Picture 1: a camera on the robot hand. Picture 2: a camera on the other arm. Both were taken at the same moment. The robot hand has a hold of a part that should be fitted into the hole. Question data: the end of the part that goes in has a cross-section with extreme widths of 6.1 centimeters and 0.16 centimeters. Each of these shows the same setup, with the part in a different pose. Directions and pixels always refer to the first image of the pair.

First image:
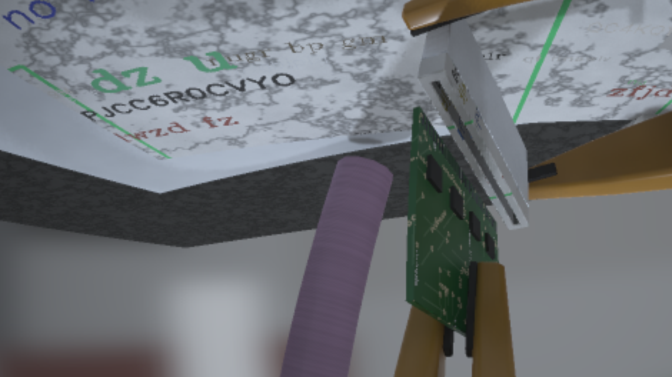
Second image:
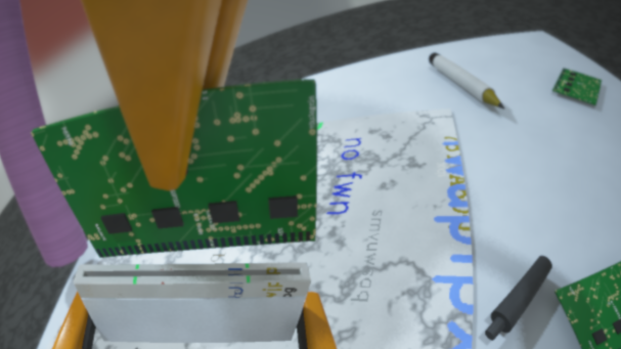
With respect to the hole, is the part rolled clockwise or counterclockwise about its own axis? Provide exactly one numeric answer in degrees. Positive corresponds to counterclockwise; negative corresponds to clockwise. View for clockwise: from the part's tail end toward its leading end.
-4

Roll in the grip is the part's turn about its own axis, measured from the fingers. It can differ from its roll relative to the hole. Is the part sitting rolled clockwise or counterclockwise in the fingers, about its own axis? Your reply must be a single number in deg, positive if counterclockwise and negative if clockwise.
+16

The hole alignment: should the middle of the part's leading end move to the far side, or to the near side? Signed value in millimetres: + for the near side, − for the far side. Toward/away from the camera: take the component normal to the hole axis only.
-1.2

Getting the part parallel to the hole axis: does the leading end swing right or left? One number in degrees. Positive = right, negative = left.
+4

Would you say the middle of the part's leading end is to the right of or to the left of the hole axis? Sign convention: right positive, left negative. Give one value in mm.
-5.1

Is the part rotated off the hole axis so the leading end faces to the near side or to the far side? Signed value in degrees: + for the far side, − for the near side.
-9
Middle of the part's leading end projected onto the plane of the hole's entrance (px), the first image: (463, 160)
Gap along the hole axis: 5.2 mm

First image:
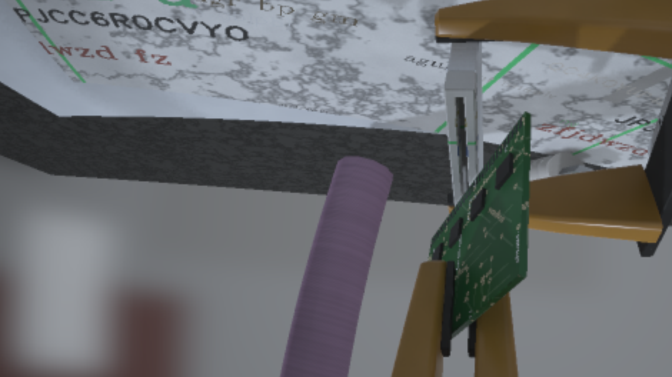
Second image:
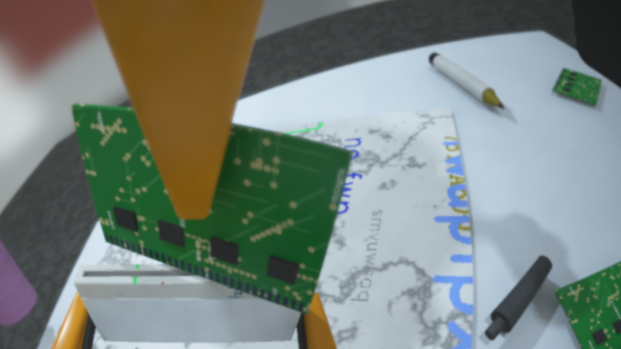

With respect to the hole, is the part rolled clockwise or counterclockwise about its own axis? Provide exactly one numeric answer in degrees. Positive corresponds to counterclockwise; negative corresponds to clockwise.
-26

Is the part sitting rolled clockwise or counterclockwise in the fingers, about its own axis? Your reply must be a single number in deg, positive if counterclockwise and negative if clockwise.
-26

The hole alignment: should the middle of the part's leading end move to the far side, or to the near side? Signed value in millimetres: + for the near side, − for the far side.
-2.3

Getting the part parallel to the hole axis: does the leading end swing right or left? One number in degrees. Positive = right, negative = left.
-2

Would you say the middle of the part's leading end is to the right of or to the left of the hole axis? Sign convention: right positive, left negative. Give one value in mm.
+2.3

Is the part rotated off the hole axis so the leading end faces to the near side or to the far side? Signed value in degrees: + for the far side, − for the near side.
0
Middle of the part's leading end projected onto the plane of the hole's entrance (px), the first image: (473, 178)
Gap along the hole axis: 2.5 mm
